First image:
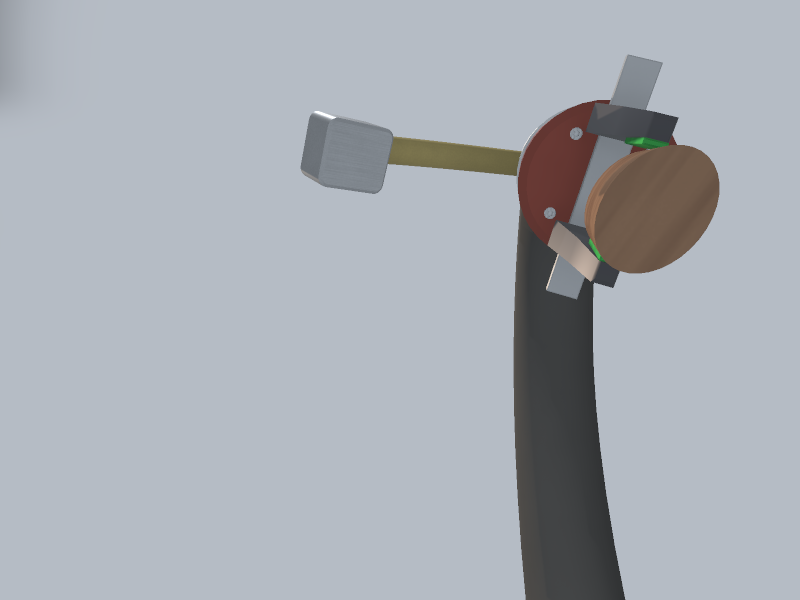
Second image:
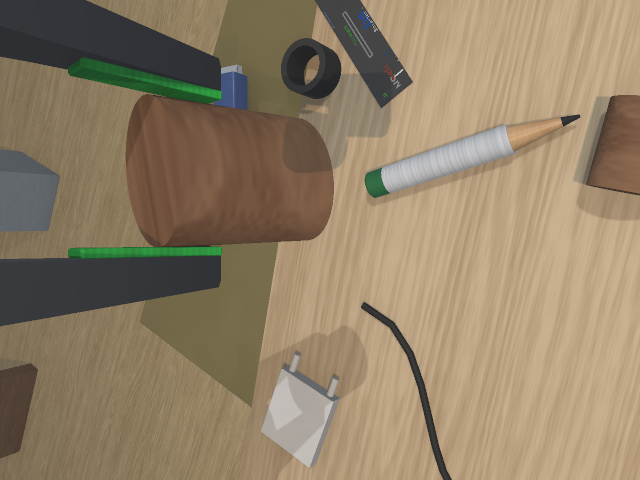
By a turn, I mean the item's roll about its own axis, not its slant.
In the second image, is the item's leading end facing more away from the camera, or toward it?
away

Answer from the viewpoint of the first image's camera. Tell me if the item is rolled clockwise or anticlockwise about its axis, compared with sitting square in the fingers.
clockwise

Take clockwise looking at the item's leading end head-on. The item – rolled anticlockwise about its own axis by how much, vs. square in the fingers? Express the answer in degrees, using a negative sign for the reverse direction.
-17

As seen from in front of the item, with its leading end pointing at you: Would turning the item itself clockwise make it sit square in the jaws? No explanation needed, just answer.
no
